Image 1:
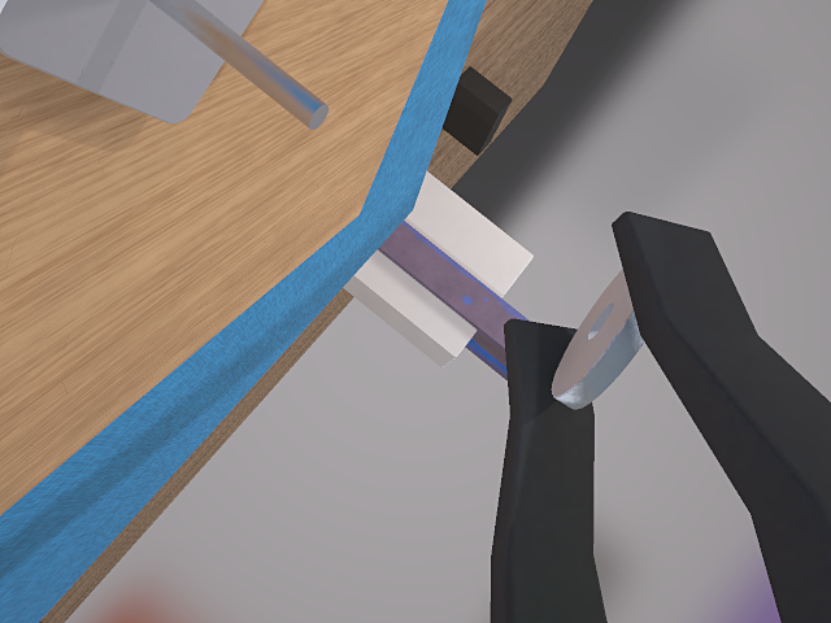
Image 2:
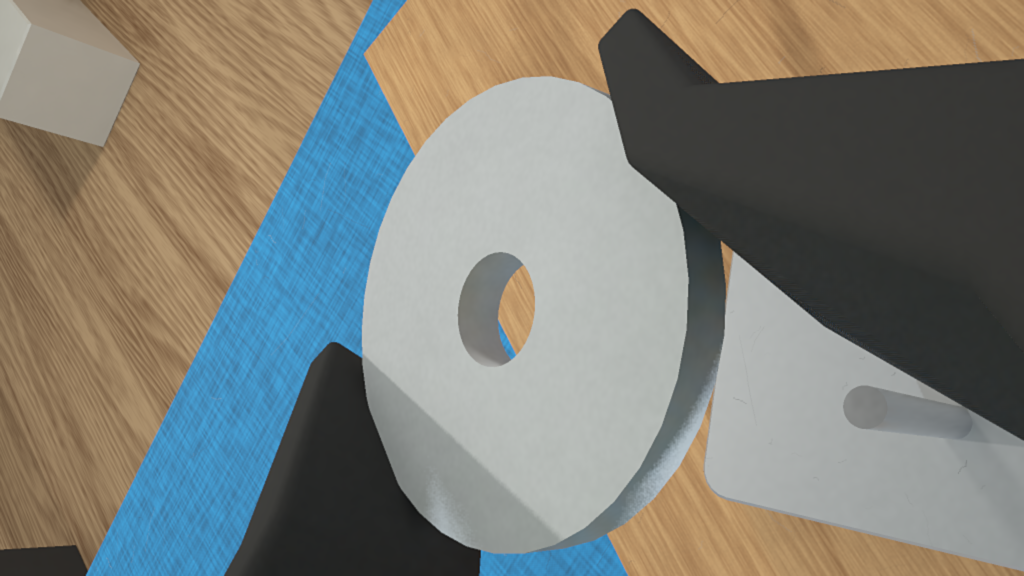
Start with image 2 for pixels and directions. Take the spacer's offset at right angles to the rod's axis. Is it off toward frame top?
Yes
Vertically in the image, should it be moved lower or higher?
Lower
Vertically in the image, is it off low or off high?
High
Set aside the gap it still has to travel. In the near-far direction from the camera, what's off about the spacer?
It's too far from the camera.
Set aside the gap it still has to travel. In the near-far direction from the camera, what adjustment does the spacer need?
Move it nearer the camera.
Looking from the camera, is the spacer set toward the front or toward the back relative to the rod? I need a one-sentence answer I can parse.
It is set toward the back.
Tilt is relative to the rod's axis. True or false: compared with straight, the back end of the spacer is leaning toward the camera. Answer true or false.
false
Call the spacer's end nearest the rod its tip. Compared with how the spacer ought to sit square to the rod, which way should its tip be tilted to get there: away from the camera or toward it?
Away from the camera
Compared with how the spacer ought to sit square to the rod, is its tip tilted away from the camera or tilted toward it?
Toward it
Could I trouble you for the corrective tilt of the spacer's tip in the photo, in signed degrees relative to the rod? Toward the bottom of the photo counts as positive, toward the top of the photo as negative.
+3°
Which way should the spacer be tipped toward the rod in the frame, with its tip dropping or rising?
dropping
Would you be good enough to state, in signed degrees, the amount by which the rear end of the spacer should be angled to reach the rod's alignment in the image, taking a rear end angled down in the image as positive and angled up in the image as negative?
-3°
